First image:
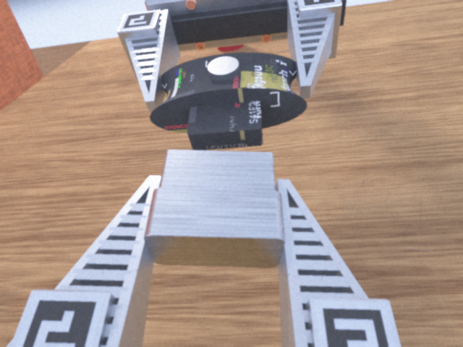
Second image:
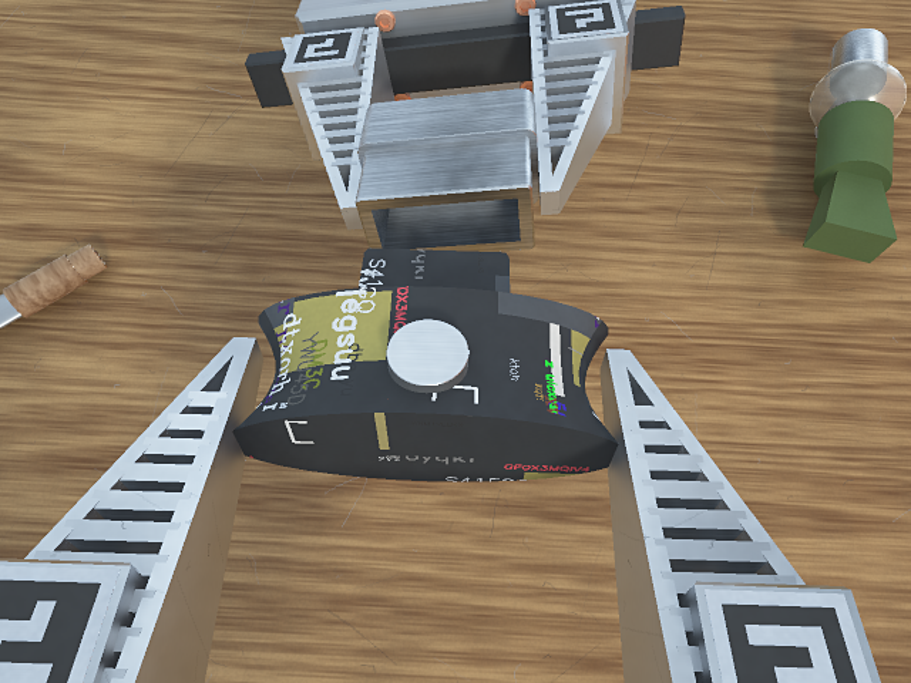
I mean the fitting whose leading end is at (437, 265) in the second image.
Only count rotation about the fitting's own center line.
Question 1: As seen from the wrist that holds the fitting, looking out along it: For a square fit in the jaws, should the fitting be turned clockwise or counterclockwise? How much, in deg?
0°
